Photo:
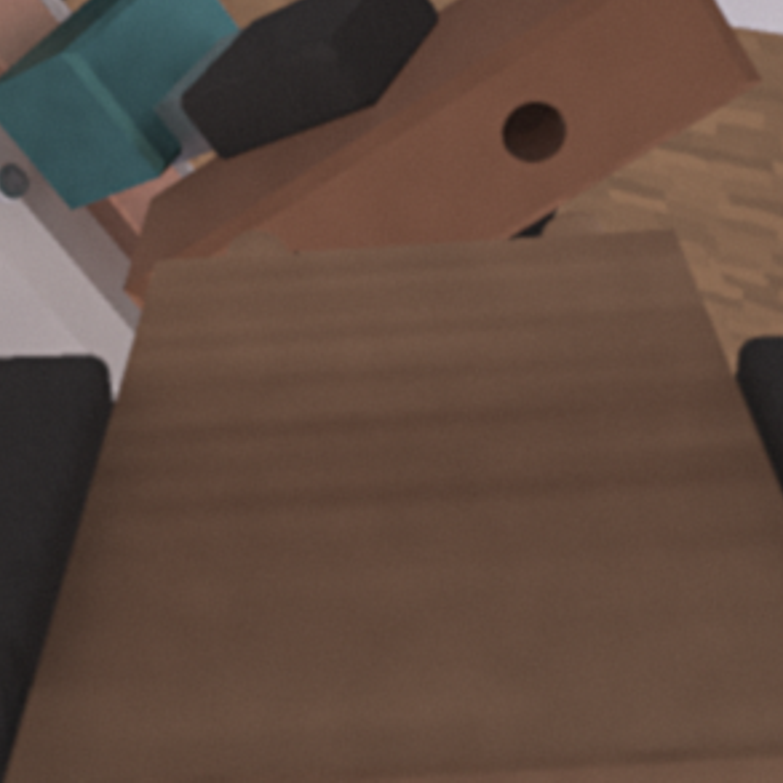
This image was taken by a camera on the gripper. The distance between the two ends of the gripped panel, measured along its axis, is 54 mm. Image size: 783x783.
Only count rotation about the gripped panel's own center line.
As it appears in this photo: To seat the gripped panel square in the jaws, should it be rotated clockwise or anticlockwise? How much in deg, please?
clockwise, 2 degrees
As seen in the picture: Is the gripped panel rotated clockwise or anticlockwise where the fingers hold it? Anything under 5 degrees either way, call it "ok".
ok
